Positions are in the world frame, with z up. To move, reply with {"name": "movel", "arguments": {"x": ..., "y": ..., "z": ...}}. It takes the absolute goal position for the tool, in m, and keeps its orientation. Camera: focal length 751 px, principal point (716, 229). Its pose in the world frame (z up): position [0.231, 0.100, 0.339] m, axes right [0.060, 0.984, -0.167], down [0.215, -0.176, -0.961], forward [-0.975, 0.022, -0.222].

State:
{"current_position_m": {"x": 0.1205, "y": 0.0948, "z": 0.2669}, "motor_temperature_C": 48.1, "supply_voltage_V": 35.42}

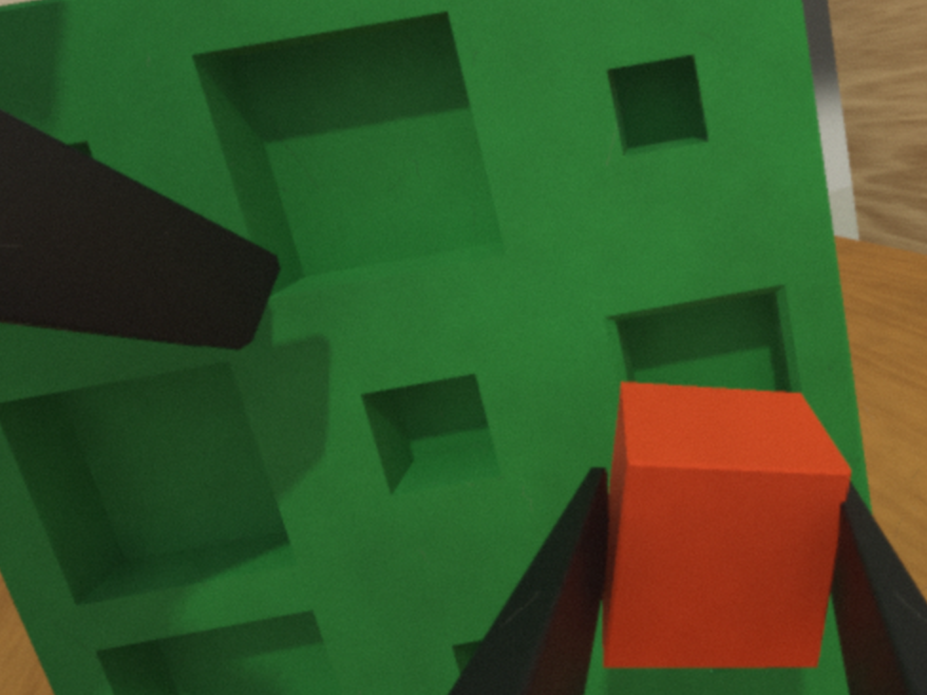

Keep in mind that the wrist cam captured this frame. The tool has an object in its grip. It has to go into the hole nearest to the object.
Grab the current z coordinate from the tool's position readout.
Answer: 0.2669
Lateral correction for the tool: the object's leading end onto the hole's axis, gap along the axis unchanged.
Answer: {"name": "movel", "arguments": {"x": 0.1205, "y": 0.0985, "z": 0.2707}}
